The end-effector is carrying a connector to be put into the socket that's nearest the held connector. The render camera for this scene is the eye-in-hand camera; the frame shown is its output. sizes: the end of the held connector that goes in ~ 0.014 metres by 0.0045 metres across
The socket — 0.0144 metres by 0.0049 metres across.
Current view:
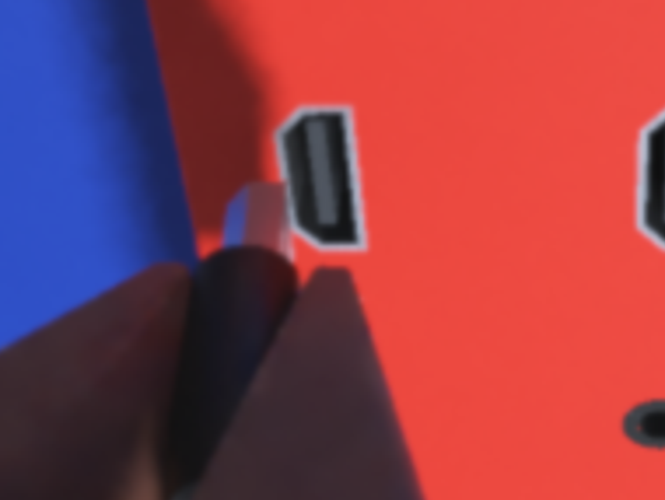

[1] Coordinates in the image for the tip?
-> (264, 249)
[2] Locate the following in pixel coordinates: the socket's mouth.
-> (320, 180)
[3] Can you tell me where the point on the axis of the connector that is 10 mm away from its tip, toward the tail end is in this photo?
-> (253, 342)
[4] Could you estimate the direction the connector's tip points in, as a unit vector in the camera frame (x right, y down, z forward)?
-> [-0.04, -0.59, 0.81]
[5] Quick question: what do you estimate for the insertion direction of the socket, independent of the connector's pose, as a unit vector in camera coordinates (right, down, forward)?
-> [0.02, -0.66, 0.75]
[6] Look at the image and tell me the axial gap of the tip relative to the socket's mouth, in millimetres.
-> 4.8 mm
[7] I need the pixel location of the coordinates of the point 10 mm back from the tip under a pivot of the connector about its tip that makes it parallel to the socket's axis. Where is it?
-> (246, 350)
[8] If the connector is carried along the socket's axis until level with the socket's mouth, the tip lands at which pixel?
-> (272, 204)
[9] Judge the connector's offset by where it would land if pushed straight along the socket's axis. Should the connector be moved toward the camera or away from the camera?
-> toward the camera
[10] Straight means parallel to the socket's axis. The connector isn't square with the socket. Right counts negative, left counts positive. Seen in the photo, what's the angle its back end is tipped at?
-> -2°
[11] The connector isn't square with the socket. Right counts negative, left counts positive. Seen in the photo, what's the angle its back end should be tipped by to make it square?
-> 2°
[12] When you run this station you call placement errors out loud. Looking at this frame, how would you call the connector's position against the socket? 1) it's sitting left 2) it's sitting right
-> 1
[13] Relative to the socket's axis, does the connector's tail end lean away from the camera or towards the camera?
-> Towards
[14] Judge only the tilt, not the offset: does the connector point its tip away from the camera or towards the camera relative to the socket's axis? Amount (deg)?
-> Away, 6°
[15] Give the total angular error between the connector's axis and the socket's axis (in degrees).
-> 6°
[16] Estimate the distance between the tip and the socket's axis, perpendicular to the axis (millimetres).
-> 4.9 mm
